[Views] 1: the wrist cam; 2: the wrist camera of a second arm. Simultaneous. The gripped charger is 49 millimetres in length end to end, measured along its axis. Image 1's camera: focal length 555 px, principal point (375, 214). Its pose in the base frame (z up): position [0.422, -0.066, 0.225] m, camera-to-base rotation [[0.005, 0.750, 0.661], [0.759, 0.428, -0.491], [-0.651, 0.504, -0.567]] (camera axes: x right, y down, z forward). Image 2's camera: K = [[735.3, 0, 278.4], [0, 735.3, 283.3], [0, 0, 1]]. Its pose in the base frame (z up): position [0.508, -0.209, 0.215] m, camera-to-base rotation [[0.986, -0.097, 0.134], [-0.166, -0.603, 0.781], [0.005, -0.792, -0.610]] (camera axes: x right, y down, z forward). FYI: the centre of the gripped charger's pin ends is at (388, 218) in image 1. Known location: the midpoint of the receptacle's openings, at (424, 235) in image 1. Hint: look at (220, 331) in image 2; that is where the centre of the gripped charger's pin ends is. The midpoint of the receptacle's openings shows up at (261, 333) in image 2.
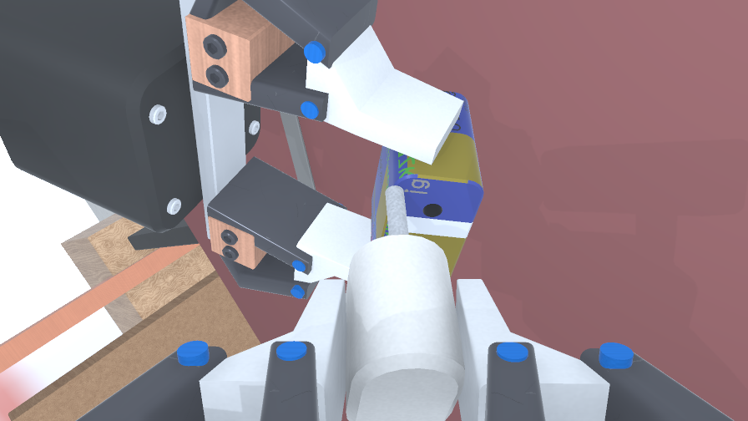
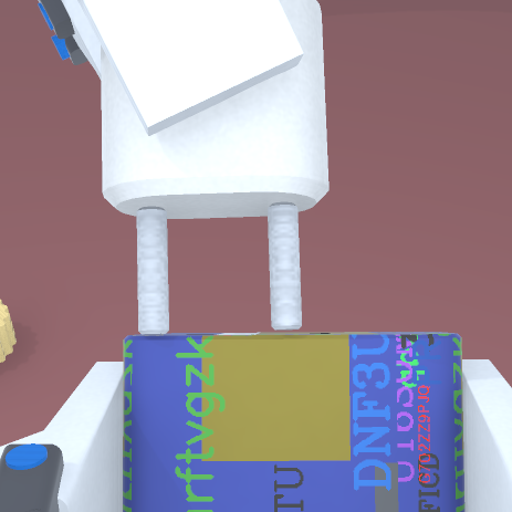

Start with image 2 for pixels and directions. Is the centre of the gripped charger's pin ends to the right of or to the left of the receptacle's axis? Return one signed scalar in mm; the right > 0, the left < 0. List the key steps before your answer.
Tip at (220, 331), receptacle at (261, 333)
Gap along the axis ≈ 0.5 mm
Pushed straight in, it lands at (220, 335)
Its miss has a component of 40.7 px to the left
Scale that way ≈ 6.69 px/mm
Offset = 40.7 / 6.69 = 6.1 mm
Final answer: -6.1
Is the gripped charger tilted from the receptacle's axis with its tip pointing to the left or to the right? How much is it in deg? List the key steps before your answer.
Tip at (220, 331)
30 mm back along its center line: (215, 127)
If it were straight, that would be at (219, 124)
The difference has a component of 5.2 px to the left
At about 6.88 px/mm, that's 5.2 / 6.88 = 0.8 mm
Its rear end leans asin(0.8 / 30) = 2° that way, so its tip points to the right
Final answer: Right, 2°
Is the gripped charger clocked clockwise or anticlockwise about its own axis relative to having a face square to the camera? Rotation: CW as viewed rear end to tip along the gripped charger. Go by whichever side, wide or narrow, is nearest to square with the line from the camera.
Clockwise
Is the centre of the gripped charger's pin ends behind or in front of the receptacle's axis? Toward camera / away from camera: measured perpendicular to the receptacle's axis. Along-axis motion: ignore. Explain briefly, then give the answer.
Image 2: tip at (220, 331), receptacle at (261, 333)
Image 1: tip at (388, 218), receptacle at (424, 235)
Let g be the gap along the axis, d the offset away from image 2's camera, and s the offset to the right in image 2
s ≈ -6.1 mm
In image 2 it looks 0.3 mm out along the axis: 1.0 g + 0.02 d = 0.3
In image 1 it looks -8.5 mm across the axis (right is positive): 0.98 d - 0.18 s = -8.5
Solving: g = 0.5 mm, d = -9.8 mm
Final answer: In front
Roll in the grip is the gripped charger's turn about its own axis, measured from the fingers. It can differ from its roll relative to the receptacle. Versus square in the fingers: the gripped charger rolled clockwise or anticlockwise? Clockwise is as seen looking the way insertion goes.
Clockwise
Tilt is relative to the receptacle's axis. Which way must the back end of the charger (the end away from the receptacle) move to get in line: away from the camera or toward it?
Toward it
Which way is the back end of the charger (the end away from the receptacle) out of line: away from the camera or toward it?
Away from the camera
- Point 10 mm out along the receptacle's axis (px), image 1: (426, 266)
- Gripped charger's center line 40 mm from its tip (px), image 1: (401, 365)
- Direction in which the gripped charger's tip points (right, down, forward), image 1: [-0.04, -0.72, 0.70]
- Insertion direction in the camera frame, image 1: [0.01, -0.73, 0.68]
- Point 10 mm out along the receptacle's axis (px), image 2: (260, 270)
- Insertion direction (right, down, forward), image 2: [0.01, 1.00, -0.05]
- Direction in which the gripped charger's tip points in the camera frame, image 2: [0.03, 0.99, -0.10]
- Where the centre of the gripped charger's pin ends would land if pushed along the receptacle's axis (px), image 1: (388, 217)
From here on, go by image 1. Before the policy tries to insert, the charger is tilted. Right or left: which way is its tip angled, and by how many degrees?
Left, 3 degrees
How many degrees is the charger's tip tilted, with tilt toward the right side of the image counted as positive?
-3°
